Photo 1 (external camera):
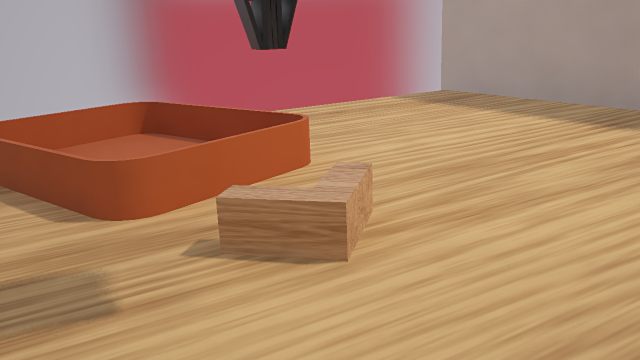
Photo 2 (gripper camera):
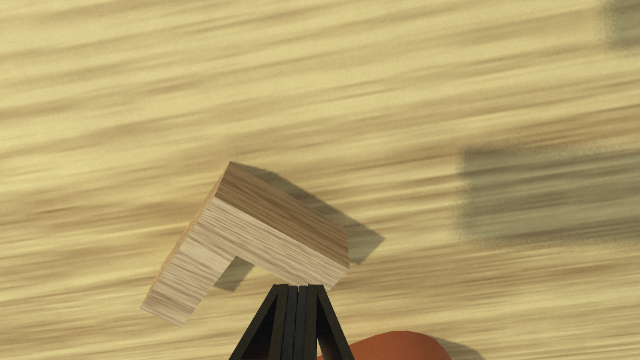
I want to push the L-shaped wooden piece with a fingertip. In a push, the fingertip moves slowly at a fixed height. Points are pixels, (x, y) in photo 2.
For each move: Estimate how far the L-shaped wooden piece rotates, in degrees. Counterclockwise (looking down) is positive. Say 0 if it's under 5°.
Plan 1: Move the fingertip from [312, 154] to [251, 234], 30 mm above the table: 0
